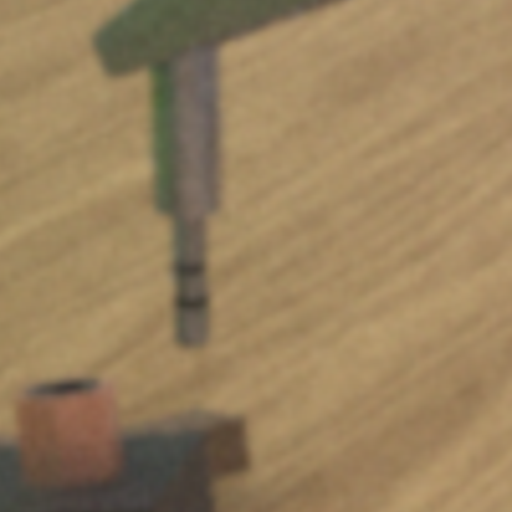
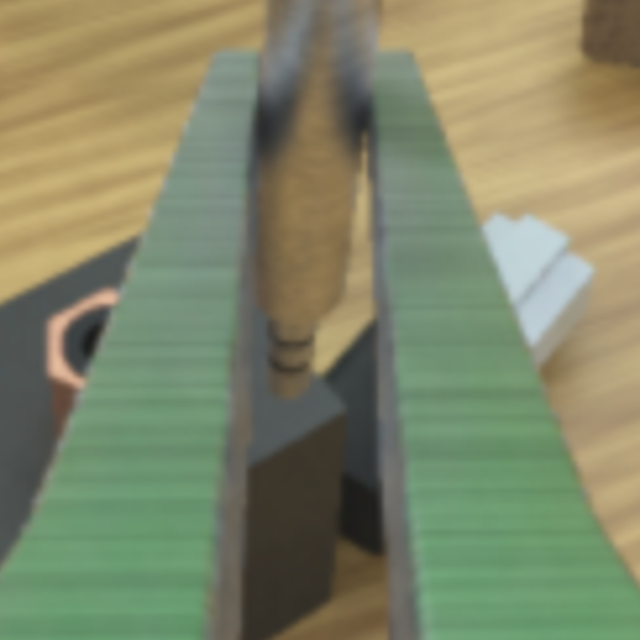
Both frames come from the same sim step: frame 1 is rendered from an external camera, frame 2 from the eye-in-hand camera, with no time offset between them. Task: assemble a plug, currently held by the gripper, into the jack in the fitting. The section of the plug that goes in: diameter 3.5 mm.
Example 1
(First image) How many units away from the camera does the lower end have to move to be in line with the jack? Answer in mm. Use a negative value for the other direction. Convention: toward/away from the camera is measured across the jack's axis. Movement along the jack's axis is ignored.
-6.2

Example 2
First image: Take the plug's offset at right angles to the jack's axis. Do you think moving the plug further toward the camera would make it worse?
No

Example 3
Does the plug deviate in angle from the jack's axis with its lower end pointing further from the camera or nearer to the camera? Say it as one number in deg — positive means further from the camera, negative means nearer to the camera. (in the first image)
3

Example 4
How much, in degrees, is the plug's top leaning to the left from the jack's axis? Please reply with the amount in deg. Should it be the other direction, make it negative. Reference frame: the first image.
-5

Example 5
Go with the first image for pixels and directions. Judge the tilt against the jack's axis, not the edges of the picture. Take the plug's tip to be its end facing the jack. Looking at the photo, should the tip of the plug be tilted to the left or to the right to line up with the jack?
To the right.
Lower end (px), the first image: (192, 345)
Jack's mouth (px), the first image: (63, 388)
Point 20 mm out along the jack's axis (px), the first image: (39, 189)
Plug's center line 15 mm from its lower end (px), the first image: (188, 199)
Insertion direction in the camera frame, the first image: [0.08, 0.97, 0.21]
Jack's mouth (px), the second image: (109, 343)
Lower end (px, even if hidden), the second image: (287, 381)
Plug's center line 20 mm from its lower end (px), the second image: (301, 234)
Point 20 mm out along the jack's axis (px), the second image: (99, 172)
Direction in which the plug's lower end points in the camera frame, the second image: [-0.09, 0.64, 0.76]
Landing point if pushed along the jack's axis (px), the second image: (286, 393)
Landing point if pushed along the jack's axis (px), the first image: (193, 359)

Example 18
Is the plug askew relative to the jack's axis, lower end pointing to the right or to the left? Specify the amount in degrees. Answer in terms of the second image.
Left, 1 deg

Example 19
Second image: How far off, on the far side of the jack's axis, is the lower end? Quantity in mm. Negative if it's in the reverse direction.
-5.0

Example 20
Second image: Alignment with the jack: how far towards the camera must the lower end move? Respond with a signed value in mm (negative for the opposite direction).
-5.0
